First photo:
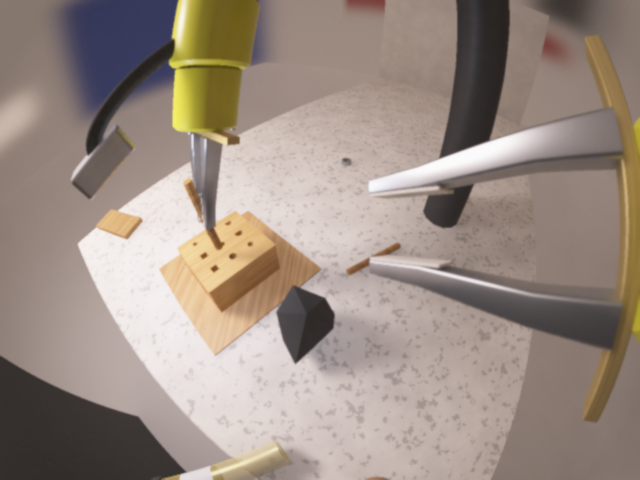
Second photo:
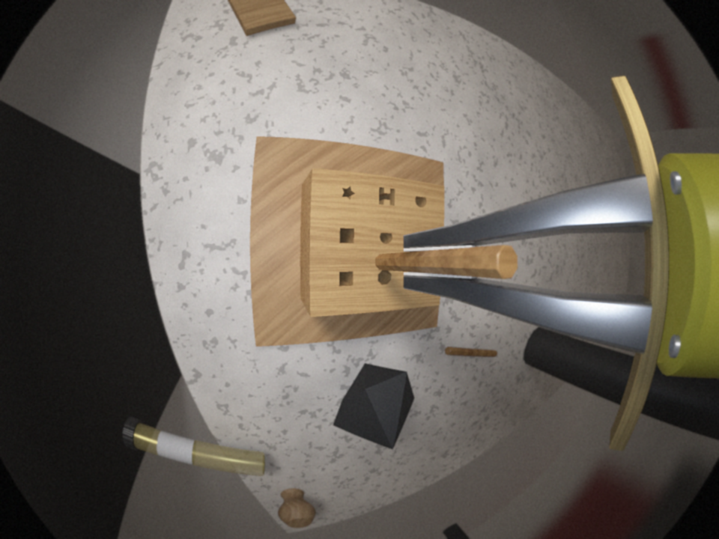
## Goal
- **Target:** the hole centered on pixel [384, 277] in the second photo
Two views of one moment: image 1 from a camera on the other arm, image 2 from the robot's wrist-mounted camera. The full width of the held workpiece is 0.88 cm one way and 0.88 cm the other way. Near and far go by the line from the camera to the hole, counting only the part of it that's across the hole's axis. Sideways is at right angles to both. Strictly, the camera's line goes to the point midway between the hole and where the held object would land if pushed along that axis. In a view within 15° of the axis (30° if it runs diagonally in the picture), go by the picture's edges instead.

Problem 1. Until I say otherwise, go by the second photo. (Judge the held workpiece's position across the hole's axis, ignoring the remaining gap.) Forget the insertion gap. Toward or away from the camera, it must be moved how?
Away from the camera

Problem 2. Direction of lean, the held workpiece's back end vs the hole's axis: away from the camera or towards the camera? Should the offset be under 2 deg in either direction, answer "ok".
towards

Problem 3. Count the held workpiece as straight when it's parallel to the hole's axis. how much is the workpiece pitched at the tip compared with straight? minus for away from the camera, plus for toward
-4.8°

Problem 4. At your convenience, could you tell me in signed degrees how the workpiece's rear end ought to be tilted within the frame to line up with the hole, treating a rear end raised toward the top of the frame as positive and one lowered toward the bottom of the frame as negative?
-4.3°

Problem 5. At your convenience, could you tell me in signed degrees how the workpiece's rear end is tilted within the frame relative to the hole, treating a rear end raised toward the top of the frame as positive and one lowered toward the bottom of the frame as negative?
+4.3°
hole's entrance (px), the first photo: [232, 256]
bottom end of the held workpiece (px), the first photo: [219, 247]
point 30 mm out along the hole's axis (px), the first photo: [226, 237]
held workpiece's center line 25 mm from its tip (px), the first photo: [211, 231]
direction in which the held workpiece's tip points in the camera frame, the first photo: [0.09, 0.70, 0.71]
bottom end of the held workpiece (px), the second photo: [382, 261]
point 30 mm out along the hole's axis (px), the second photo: [409, 286]
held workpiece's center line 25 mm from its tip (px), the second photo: [401, 261]
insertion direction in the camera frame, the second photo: [-0.35, -0.12, 0.93]
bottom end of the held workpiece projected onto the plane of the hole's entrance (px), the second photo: [373, 260]
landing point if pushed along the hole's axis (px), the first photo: [222, 254]

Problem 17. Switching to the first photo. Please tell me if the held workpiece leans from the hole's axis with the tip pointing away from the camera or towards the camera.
towards

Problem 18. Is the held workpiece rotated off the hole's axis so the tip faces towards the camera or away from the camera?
towards

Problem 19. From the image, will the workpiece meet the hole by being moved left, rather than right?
No

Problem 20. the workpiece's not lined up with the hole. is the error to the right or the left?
to the left
